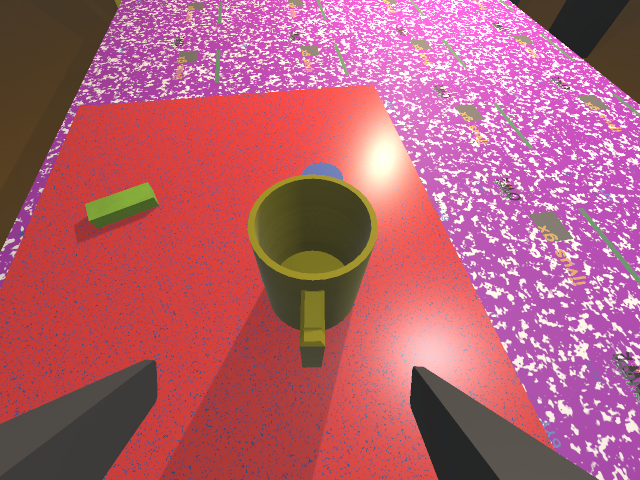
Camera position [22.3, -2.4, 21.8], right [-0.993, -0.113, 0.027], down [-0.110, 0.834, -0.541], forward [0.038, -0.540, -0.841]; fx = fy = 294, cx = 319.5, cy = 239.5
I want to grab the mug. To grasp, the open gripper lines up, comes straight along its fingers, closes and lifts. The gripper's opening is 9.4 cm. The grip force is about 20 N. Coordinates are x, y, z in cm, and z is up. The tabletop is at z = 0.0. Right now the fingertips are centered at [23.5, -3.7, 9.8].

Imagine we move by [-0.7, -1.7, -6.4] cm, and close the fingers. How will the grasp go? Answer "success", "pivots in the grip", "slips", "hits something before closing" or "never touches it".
success
